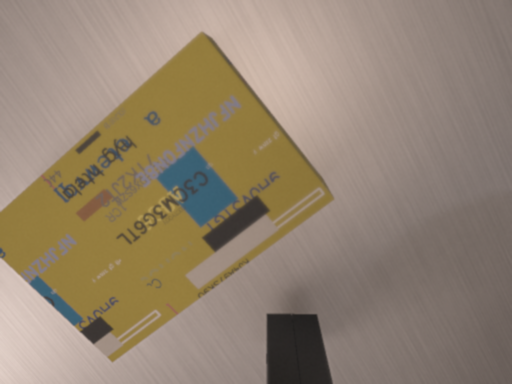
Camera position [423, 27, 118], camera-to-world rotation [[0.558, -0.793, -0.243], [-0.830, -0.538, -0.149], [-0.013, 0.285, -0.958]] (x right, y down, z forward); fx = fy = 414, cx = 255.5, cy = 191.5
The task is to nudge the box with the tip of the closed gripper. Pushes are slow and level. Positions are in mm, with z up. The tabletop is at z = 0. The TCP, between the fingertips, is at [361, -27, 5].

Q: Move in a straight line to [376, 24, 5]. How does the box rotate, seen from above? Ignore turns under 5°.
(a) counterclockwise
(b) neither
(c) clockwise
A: b

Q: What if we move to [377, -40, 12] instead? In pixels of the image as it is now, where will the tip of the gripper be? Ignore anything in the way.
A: [359, 333]
